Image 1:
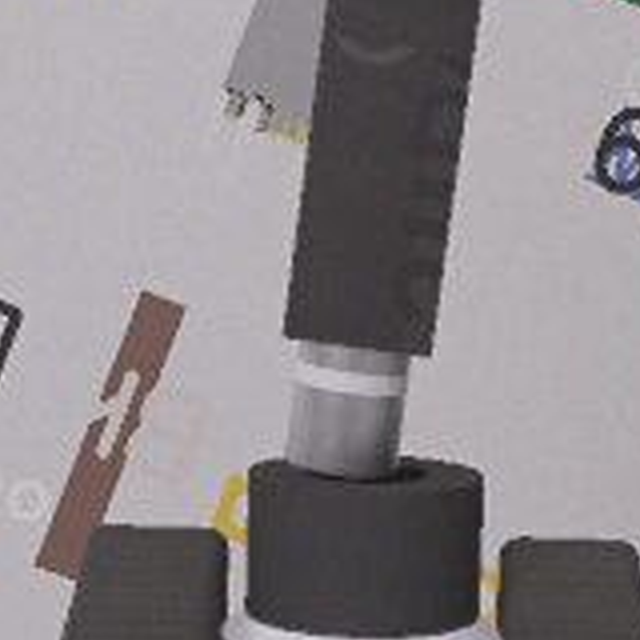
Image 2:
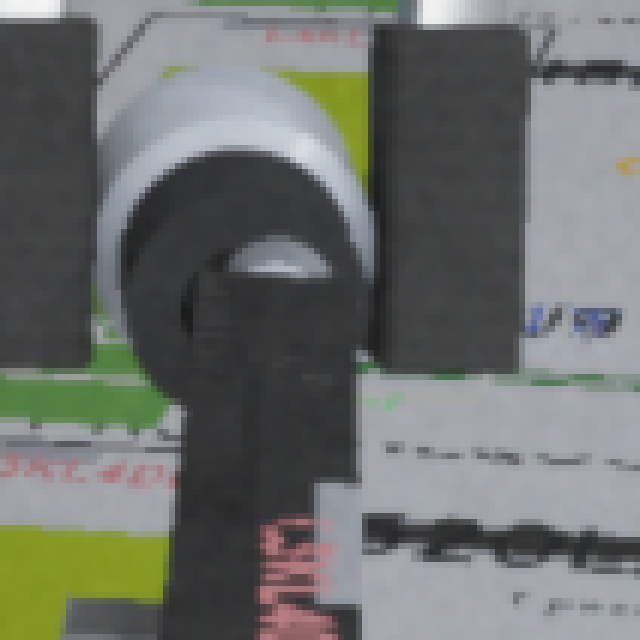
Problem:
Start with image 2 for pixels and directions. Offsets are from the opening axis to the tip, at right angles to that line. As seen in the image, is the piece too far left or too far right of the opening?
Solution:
Too far right
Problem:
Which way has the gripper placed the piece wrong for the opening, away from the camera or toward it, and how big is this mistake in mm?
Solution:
Toward the camera, 0.7 mm.
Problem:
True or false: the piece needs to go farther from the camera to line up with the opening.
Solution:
True
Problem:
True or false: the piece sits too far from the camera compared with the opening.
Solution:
False
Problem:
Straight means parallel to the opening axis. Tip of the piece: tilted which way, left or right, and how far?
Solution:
5.7° to the right
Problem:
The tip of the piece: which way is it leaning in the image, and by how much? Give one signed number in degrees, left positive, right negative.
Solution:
-5.7°
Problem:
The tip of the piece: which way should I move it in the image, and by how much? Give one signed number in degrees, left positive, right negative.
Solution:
5.7°
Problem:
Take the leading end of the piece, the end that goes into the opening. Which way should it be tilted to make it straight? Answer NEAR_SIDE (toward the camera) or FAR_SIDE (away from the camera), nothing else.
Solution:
NEAR_SIDE
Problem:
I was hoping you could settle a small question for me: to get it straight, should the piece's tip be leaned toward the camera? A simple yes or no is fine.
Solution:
Yes
